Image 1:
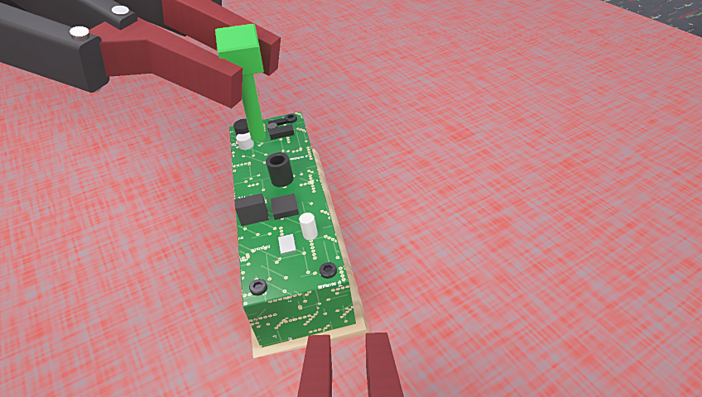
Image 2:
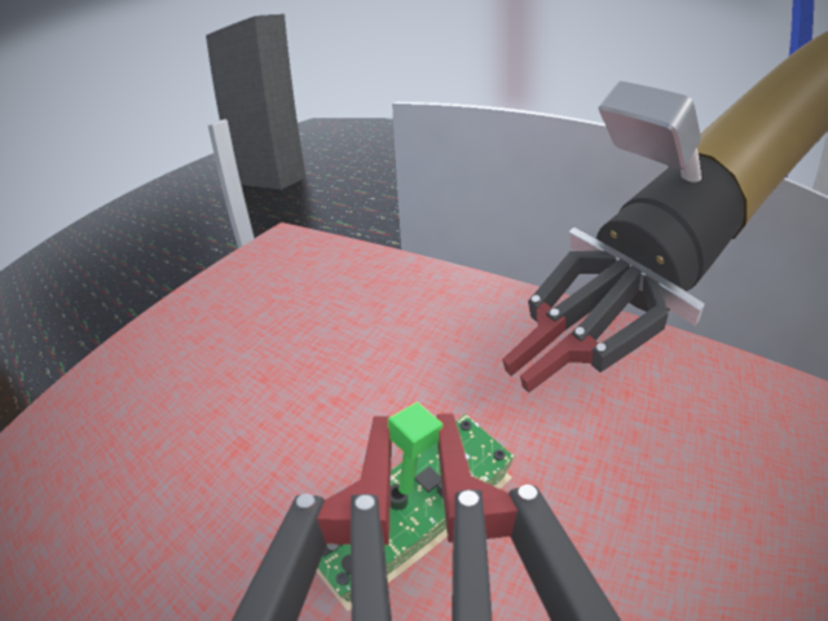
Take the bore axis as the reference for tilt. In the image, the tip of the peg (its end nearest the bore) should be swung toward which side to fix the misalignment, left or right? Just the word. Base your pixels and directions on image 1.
right
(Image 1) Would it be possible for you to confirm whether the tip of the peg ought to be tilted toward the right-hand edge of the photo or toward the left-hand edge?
It ought to be tilted toward the right-hand edge.
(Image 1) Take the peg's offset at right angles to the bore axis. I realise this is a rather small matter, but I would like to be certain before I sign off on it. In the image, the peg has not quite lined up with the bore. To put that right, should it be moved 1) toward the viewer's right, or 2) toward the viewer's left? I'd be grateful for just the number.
1
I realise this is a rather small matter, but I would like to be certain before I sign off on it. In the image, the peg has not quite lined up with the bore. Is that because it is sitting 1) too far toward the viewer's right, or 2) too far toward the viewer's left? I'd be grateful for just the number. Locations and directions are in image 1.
2
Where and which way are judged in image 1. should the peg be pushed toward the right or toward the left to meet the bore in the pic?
toward the right
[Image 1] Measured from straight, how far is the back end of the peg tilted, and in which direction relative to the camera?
9°, toward the camera
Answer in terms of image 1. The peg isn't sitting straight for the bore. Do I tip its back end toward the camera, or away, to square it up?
Away
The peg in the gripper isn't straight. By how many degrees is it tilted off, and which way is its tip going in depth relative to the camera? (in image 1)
9°, tip away from the camera
